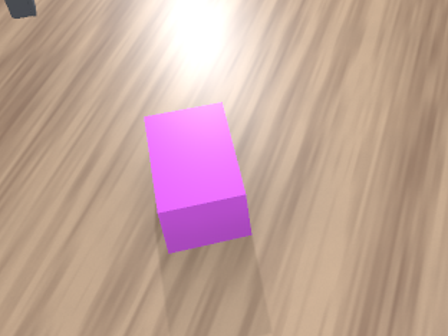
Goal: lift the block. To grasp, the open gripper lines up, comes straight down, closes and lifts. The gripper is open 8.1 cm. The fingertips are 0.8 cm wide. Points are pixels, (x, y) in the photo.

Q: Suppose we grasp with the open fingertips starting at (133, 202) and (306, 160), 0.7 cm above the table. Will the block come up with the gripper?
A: Yes.
